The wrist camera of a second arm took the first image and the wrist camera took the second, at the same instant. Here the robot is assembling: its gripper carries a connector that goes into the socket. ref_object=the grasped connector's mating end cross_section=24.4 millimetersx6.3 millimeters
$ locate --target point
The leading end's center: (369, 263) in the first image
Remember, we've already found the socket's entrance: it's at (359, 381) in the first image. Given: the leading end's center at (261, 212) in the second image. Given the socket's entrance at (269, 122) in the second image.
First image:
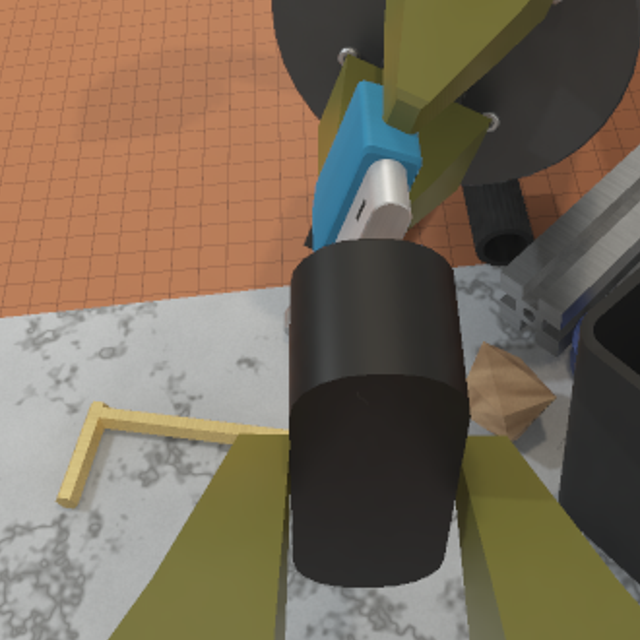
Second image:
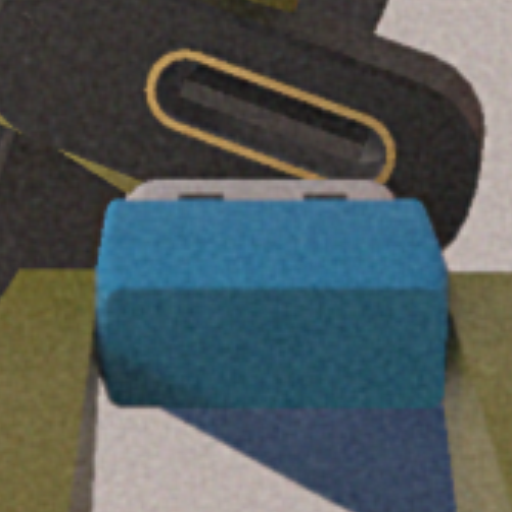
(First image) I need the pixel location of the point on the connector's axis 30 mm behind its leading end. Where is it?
(360, 148)
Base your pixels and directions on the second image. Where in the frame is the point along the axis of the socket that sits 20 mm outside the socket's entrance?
(238, 165)
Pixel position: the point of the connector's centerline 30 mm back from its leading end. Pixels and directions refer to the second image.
(274, 339)
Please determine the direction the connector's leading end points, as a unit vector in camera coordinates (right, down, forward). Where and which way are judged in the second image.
[0.00, -0.10, 1.00]
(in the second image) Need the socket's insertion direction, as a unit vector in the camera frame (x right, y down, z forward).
[0.18, -0.04, 0.98]
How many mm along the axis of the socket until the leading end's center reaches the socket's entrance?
22.9 mm
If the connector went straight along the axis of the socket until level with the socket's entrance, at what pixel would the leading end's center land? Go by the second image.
(294, 157)
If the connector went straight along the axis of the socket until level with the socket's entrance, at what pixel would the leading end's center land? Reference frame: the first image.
(377, 395)
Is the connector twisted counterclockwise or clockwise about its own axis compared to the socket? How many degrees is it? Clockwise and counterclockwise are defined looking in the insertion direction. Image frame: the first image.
counterclockwise, 19°
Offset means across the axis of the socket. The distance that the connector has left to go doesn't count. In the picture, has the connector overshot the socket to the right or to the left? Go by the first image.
It has overshot to the right.
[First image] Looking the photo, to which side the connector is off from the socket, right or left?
Right
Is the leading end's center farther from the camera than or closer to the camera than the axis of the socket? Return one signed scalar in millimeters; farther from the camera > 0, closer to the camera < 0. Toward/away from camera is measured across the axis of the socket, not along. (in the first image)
3.7
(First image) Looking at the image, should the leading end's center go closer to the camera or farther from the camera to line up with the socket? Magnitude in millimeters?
closer, 3.7 mm
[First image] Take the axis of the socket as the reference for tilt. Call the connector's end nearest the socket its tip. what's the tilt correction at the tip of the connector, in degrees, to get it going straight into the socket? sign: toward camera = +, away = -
-11°
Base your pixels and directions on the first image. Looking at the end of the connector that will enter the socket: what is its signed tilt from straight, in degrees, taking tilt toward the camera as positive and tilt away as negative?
11°
